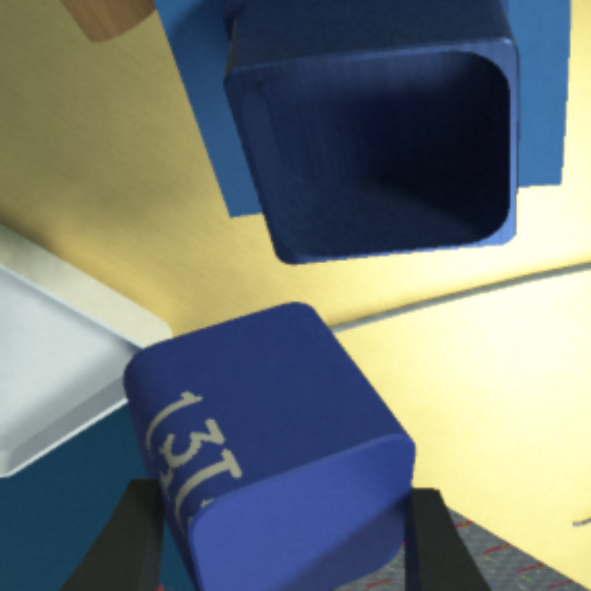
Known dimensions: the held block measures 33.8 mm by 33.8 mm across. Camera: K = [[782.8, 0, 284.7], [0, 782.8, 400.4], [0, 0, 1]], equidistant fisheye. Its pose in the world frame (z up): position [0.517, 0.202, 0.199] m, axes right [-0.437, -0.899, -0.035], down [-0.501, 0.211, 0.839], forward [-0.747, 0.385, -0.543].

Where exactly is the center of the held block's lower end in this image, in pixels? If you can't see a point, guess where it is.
(228, 397)
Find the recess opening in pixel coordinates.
(384, 164)
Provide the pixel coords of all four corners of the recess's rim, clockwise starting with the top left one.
(230, 78), (509, 46), (509, 241), (284, 262)
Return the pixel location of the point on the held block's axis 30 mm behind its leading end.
(302, 529)
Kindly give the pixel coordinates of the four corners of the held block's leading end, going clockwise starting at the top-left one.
(118, 355), (315, 294), (316, 431), (152, 489)
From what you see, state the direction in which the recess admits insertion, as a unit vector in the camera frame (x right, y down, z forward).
[0.04, -0.84, 0.54]
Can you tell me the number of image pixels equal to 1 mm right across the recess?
6.9
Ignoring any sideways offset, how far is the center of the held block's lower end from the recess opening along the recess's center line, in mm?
16 mm
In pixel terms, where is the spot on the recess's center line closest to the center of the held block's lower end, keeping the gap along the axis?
(390, 242)
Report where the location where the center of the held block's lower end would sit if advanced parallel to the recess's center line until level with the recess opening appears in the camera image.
(235, 324)
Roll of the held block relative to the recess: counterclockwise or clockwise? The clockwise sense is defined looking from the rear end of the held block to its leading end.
clockwise
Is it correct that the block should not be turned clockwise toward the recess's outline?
Yes
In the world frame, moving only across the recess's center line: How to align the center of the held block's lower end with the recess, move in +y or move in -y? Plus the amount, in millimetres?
-y, 38 mm
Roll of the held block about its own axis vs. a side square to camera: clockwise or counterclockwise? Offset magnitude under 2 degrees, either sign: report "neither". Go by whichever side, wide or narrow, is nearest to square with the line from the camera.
clockwise
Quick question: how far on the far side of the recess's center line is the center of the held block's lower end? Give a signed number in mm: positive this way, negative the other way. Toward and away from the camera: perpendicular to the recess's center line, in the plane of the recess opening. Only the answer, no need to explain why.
+38
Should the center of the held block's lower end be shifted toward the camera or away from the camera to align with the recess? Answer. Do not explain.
toward
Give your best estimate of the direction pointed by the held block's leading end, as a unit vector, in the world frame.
[0.01, 0.48, -0.88]
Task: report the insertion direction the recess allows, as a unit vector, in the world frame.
[0.00, 0.00, -1.00]
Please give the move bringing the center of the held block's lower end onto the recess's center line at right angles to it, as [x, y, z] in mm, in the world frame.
[24.2, -37.7, 0.0]
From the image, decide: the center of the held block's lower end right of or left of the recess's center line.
left
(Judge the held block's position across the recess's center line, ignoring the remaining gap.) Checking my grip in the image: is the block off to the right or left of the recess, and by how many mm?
Left, 23 mm
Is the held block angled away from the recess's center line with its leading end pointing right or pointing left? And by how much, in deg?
left, 25.6 degrees
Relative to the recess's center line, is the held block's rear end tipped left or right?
right
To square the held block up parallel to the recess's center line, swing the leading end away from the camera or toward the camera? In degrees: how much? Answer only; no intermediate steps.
toward, 12.9 degrees
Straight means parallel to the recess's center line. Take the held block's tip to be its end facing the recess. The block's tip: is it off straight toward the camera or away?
Away, by 12.9°.
